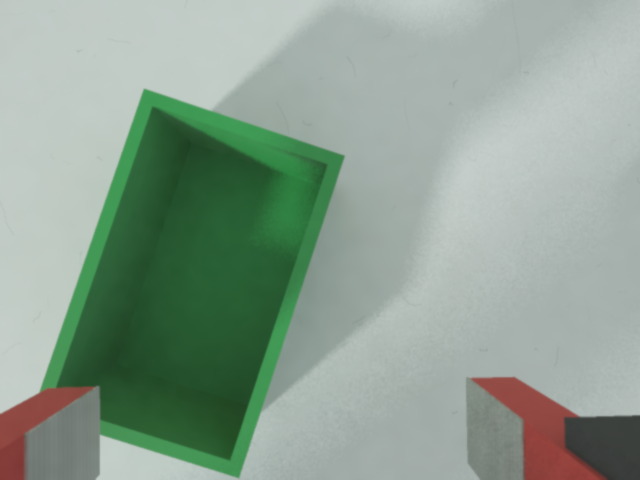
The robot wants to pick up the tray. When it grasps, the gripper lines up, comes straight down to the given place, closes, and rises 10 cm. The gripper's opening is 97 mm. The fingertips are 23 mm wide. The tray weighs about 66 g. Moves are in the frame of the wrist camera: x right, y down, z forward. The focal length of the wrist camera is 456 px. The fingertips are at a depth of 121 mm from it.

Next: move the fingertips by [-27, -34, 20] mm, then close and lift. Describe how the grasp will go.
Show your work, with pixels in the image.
Open fingertips: [42, 292] and [358, 287]
Their height above the table: 39 mm
Way in: clear.
The fingers overlap it by 10 mm from their tips.
Width at the pads: 71 mm
Once gripped, the pads press on it about 15° from head-on.
Weight: about 66 g
Center of mass: [211, 276], 4 mm horizontally from the middle of where it's gripped
The pads can hold that.
Answer: It's held firmly, and lifts cleanly.

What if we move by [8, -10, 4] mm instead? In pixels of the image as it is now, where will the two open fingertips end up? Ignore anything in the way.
[135, 385] and [488, 376]

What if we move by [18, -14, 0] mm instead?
[167, 375] and [531, 366]

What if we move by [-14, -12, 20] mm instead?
[85, 364] and [399, 356]

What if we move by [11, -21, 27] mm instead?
[173, 328] and [472, 322]

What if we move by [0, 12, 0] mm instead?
[100, 477] and [466, 465]

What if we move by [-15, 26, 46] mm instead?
[121, 449] and [386, 441]
